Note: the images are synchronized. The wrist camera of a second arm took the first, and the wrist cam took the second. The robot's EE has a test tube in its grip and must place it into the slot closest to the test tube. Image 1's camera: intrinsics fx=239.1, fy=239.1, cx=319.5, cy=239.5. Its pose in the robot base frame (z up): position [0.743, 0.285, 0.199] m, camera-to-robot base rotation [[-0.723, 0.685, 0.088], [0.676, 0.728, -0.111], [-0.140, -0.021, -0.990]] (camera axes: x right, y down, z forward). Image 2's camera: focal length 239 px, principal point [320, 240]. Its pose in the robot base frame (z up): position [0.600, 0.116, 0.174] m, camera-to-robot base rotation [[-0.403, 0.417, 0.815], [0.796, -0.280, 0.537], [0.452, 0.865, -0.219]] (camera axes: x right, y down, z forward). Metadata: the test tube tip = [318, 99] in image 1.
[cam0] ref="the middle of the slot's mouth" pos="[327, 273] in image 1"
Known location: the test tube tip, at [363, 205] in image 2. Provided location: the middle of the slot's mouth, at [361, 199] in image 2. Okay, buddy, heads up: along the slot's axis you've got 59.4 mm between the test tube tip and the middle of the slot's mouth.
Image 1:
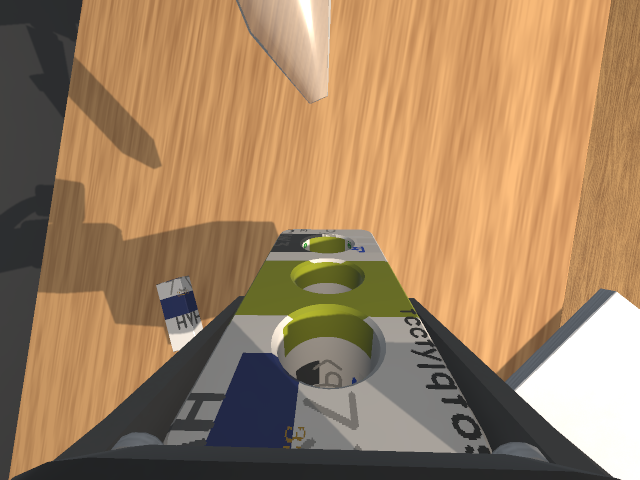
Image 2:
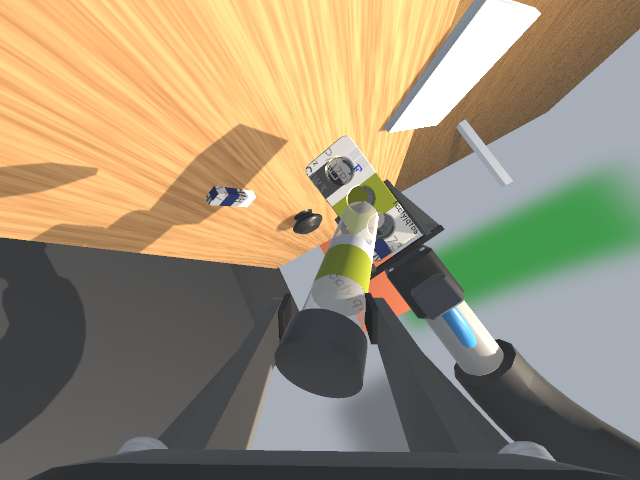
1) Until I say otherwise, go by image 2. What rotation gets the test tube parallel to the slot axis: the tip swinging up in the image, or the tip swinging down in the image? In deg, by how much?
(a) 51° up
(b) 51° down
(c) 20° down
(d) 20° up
c
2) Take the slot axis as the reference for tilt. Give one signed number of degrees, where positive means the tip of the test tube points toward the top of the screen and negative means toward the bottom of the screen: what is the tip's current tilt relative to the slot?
20
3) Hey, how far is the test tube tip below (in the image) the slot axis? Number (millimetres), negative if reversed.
1.6
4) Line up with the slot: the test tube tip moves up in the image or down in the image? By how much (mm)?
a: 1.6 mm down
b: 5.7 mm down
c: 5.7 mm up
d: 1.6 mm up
d
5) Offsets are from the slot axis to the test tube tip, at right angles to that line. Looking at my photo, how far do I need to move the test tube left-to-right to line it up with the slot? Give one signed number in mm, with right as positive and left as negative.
+2.7 mm
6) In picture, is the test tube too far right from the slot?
No
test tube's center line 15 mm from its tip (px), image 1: [299, 41]
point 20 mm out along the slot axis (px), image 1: [327, 224]
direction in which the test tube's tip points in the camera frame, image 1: [0.36, 0.82, 0.45]
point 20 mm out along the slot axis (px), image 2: [362, 200]
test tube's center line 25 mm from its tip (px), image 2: [359, 220]
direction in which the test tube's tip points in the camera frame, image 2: [0.26, -0.52, 0.81]
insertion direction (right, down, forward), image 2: [0.08, -0.21, 0.97]
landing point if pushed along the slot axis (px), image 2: [358, 200]
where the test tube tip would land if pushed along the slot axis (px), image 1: [319, 273]
